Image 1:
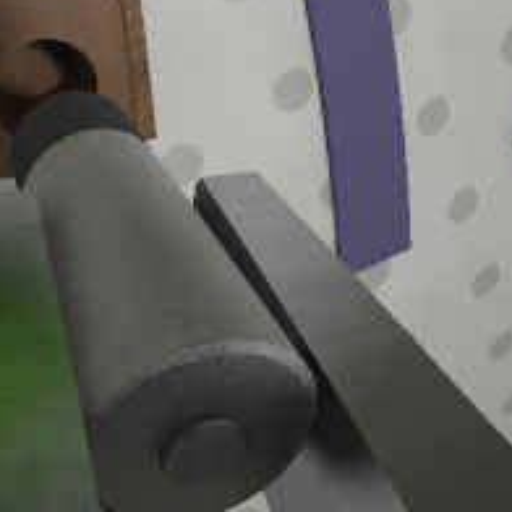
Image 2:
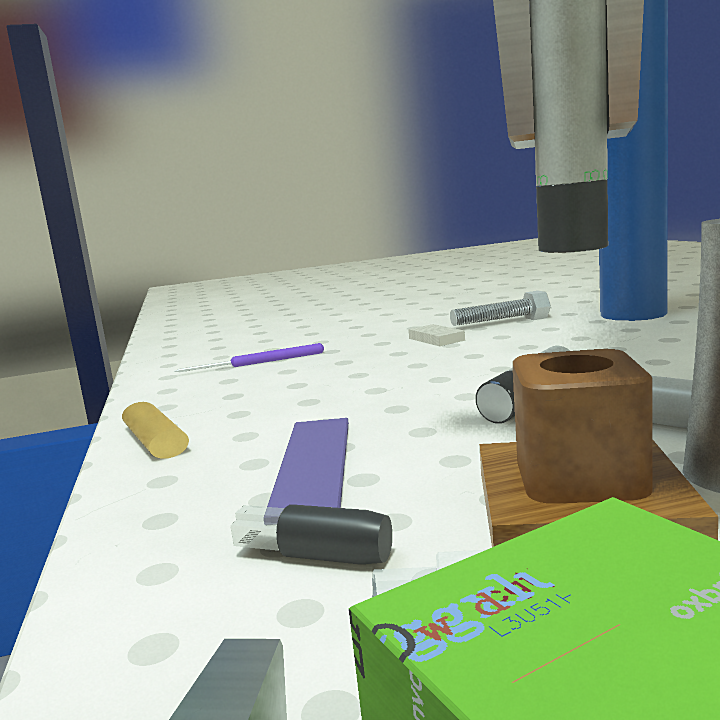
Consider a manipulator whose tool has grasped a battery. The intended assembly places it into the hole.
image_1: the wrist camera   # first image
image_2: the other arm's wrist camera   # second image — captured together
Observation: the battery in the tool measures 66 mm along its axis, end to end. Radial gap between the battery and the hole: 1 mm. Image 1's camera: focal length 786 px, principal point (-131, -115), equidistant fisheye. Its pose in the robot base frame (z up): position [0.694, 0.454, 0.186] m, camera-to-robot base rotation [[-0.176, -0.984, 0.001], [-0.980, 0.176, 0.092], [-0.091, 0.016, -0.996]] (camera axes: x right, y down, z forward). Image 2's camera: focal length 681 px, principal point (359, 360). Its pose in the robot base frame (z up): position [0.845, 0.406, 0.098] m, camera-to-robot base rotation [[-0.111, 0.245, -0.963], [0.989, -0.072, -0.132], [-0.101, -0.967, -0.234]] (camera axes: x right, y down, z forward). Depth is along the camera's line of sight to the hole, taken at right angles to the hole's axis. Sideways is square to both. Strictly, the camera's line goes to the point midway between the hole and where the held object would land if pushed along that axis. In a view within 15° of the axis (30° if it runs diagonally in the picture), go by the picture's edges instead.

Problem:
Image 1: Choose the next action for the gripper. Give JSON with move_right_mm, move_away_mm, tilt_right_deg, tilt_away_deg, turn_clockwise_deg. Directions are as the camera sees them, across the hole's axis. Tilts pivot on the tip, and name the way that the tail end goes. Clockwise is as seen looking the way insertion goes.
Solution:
{"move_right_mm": -0.2, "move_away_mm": 0.4, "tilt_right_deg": 0, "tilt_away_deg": 0, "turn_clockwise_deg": 0}
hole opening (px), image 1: (44, 92)
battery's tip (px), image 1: (73, 149)
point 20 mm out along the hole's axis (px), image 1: (60, 125)
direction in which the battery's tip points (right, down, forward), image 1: [0.10, -0.01, 1.00]
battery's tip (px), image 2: (572, 249)
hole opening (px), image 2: (576, 363)
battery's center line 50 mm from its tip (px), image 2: (568, 53)
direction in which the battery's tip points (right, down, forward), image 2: [0.10, 0.97, 0.24]
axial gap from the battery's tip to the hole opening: 32.7 mm
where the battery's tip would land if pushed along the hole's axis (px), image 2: (576, 364)
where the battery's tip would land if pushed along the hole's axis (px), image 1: (45, 89)

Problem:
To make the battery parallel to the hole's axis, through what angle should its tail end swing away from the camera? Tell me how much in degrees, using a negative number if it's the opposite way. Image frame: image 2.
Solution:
0
